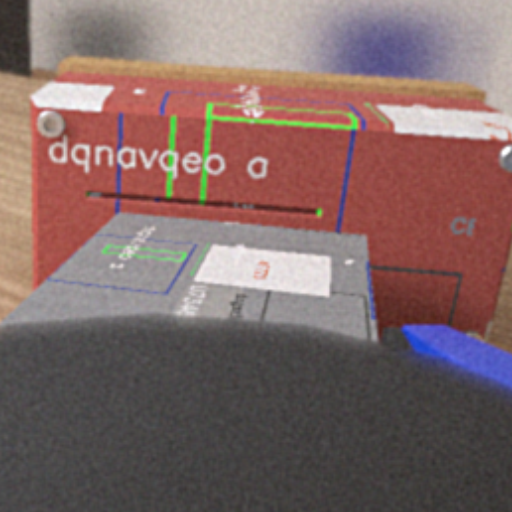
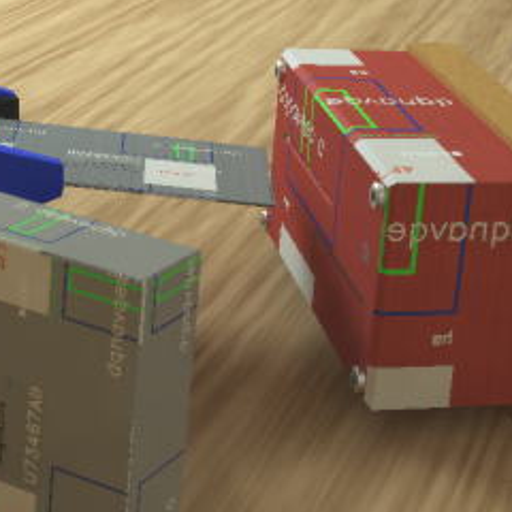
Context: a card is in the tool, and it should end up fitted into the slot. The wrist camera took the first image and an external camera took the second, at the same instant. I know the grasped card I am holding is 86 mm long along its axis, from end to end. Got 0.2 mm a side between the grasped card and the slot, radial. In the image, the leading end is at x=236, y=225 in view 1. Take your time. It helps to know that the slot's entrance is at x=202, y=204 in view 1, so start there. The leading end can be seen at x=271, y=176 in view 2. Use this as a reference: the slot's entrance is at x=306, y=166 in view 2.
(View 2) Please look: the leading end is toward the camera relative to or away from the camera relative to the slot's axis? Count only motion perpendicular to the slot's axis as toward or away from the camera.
Toward
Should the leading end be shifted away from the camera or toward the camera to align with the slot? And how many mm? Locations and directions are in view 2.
Away, 7.4 mm
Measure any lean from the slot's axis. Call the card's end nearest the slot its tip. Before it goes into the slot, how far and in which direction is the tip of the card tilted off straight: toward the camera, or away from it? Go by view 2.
9° toward the camera
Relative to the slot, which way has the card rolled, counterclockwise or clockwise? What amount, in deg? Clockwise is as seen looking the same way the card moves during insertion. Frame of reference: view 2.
Counterclockwise, 3°
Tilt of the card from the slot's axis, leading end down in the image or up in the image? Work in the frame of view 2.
Down
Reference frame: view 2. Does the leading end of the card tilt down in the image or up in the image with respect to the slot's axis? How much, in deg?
Down, 6°
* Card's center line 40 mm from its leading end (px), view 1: x=201, y=299
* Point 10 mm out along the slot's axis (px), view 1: x=201, y=219
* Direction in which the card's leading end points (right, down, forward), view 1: [0.26, -0.27, 0.93]
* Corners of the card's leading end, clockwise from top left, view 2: x=266, y=149, x=276, y=203, x=275, y=206, x=266, y=152
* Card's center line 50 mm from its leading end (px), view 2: x=84, y=156
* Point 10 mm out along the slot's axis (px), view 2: x=271, y=166
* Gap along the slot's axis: 11.9 mm
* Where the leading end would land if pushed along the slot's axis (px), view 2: x=313, y=176
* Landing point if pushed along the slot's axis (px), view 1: x=235, y=206
